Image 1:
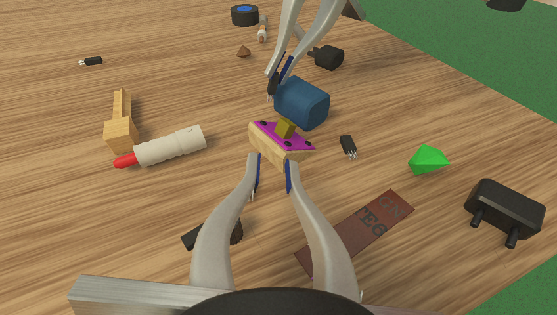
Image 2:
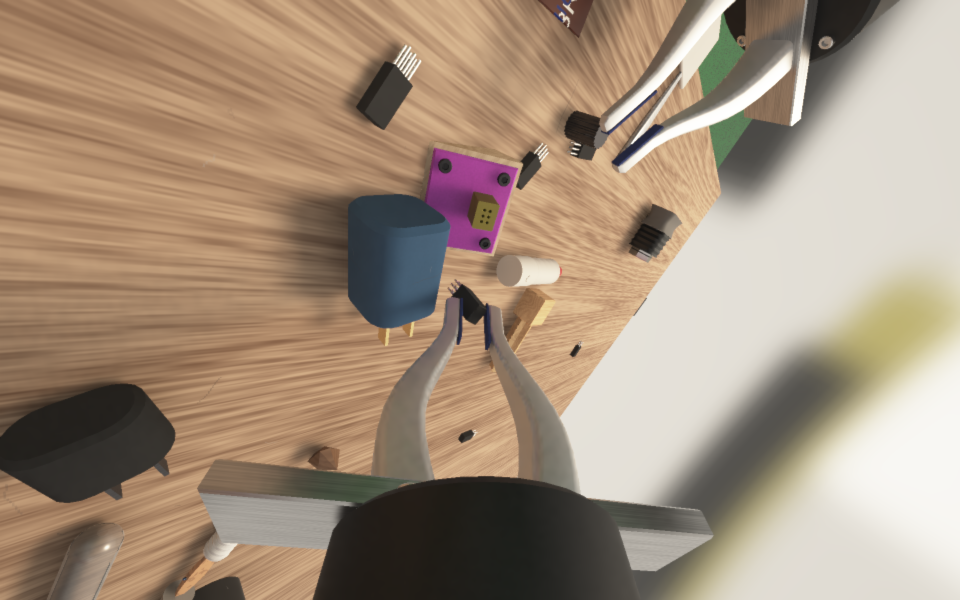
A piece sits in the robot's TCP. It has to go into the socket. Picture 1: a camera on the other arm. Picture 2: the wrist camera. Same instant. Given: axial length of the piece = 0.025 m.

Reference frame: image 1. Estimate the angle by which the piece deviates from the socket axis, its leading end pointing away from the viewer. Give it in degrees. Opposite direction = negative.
14
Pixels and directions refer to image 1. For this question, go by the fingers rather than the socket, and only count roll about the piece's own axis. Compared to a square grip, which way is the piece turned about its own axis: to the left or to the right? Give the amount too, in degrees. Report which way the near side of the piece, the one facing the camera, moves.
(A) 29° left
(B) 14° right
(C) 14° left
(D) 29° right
A
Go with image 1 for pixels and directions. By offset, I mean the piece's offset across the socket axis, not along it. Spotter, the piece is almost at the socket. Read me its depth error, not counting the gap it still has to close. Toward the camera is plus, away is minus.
-27.3 mm
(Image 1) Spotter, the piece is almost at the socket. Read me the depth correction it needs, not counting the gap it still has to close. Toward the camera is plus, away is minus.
+27.3 mm
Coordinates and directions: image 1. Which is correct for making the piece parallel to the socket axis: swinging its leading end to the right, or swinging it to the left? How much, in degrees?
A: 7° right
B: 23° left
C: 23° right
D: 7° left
D
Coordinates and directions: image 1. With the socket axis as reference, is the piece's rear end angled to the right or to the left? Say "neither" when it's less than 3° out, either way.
left
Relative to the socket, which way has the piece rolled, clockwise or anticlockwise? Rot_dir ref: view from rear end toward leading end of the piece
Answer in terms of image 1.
clockwise
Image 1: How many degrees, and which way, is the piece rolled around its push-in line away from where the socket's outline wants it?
30° clockwise.
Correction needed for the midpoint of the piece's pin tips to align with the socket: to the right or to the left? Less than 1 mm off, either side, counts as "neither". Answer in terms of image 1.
right
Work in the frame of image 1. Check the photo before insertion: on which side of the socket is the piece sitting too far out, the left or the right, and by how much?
The left, 21.8 mm
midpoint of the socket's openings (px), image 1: (288, 121)
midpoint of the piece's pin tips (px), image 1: (268, 100)
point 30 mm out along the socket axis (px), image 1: (305, 85)
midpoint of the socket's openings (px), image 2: (485, 216)
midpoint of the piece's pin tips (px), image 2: (453, 285)
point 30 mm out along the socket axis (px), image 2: (503, 249)
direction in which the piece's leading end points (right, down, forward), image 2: [-0.46, -0.54, 0.70]
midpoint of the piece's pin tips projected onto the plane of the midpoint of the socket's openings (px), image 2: (452, 282)
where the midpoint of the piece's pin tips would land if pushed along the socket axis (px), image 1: (267, 102)
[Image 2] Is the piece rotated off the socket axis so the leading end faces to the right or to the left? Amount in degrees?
15° left
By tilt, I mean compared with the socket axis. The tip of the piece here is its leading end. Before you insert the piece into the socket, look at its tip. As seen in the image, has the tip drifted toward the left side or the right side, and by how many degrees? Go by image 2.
The left side, 15 degrees
